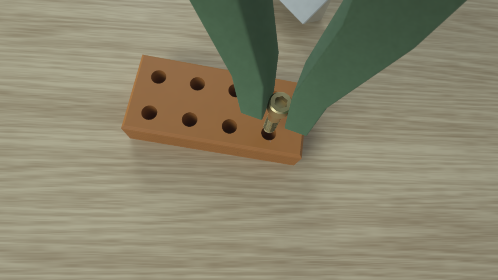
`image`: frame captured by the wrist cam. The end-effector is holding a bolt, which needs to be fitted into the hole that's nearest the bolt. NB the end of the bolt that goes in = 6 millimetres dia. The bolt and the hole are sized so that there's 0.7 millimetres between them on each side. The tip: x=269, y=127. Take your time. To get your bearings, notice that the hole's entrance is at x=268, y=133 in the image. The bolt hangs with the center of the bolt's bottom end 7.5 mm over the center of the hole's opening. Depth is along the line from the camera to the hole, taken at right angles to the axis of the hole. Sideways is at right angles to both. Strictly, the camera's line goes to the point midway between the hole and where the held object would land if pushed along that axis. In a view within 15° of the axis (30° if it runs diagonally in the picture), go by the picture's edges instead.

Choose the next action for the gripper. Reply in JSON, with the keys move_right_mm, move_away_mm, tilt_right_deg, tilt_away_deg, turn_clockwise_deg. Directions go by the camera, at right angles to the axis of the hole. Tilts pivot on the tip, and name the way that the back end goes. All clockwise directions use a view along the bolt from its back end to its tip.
{"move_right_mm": 1.0, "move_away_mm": 0.1, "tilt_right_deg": 0, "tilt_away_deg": 0, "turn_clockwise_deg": 0}
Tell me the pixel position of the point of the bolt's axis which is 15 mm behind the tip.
x=274, y=115
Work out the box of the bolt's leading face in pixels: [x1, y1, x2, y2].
[263, 121, 275, 133]
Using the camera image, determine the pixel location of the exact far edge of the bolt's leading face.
x=272, y=122
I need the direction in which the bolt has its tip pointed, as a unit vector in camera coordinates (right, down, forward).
[-0.09, 0.29, 0.95]
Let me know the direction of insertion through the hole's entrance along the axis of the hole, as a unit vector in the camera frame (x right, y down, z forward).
[-0.10, 0.29, 0.95]
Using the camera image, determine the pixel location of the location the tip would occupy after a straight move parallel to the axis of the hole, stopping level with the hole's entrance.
x=266, y=132
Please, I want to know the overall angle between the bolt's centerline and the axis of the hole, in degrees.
0
